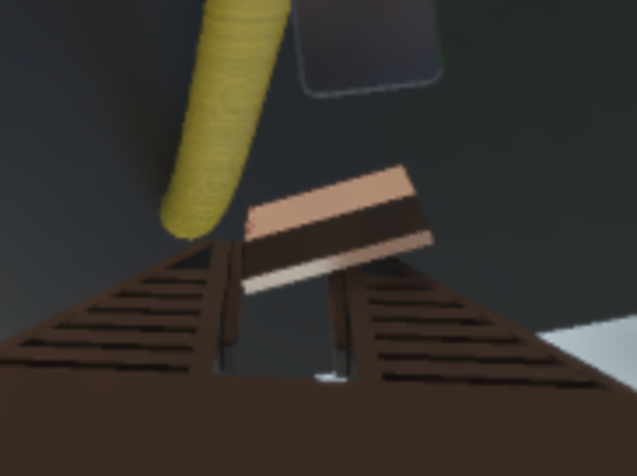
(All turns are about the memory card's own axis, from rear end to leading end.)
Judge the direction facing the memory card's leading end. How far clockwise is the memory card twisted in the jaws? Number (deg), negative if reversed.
18
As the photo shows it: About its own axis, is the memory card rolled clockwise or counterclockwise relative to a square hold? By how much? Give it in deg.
18 deg counterclockwise
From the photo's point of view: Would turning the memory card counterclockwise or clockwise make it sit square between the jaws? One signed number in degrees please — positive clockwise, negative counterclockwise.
18
